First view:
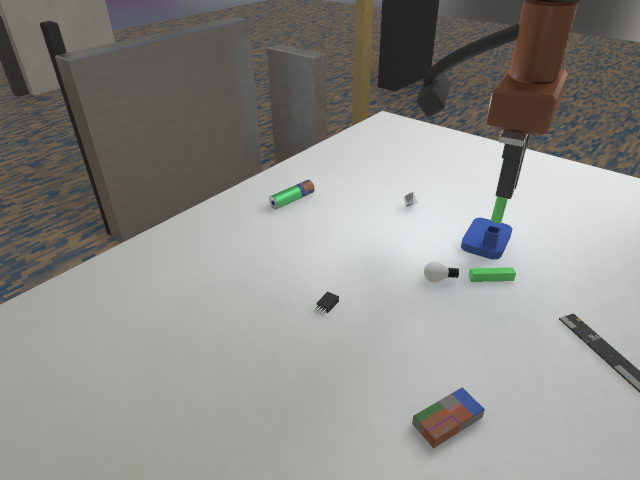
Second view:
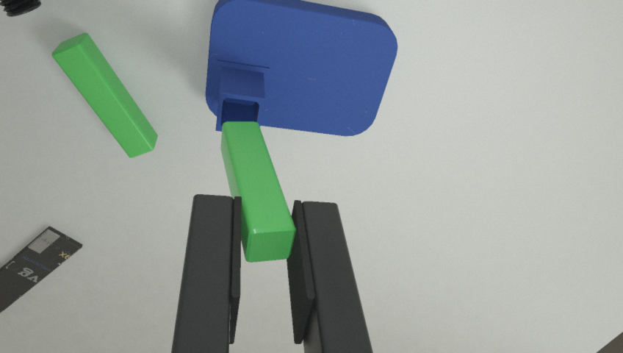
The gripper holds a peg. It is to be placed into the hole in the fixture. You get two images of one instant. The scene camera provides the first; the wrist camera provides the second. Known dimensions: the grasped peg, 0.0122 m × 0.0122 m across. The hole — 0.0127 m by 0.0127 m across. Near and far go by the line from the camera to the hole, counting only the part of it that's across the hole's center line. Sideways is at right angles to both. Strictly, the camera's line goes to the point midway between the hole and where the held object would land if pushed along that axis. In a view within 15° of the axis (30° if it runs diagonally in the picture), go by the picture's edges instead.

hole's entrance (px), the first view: (493, 229)
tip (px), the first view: (496, 221)
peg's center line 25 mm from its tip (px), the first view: (501, 201)
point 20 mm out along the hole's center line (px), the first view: (496, 215)
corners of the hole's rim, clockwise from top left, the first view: (489, 225), (500, 228), (497, 233), (486, 230)
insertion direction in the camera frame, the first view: [0.01, 0.81, 0.58]
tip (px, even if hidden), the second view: (239, 136)
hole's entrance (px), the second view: (239, 115)
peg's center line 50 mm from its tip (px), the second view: (270, 245)
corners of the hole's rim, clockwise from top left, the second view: (223, 97), (260, 102), (255, 132), (220, 128)
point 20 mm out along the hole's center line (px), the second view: (238, 146)
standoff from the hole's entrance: 12.3 mm
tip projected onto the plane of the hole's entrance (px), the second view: (240, 117)
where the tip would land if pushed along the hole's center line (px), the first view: (494, 229)
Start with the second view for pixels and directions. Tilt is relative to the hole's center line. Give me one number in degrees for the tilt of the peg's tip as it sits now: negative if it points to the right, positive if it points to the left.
+10.2°
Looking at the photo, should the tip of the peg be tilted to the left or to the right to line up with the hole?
To the right.
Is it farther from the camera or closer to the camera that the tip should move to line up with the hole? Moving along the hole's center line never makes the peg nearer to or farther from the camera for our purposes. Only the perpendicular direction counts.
closer
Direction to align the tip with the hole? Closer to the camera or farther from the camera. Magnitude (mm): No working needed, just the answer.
closer, 0.9 mm
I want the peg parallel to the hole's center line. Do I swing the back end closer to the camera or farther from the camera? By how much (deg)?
closer, 1.2°
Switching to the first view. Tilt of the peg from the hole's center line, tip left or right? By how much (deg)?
left, 1.7°
